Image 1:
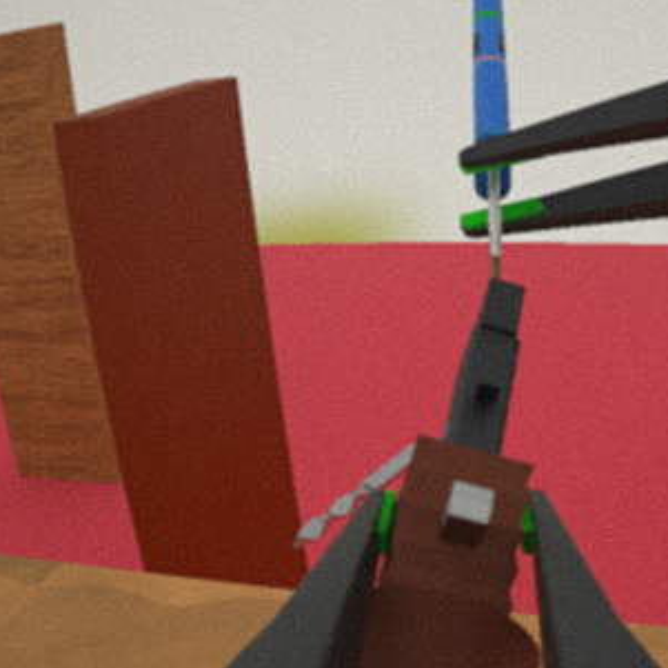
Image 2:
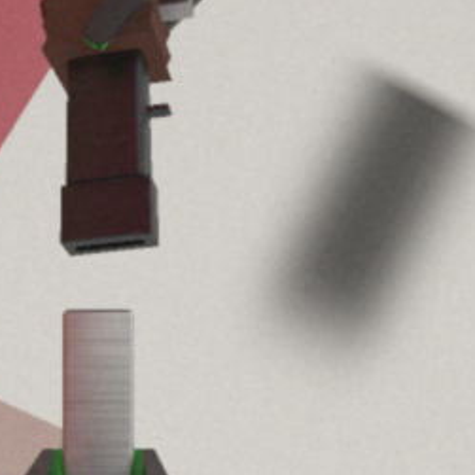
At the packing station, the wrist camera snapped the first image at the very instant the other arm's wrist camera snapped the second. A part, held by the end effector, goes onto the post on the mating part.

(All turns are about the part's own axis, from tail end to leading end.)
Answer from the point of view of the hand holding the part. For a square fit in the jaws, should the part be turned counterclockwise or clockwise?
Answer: Counterclockwise
